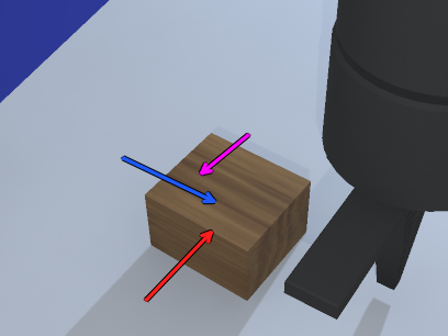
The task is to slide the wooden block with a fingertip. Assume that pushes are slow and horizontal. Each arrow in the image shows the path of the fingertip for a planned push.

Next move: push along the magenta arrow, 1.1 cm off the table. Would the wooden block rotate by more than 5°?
Yes

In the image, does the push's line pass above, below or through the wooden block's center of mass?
Above it

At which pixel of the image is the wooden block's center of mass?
(228, 214)

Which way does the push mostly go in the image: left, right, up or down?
left
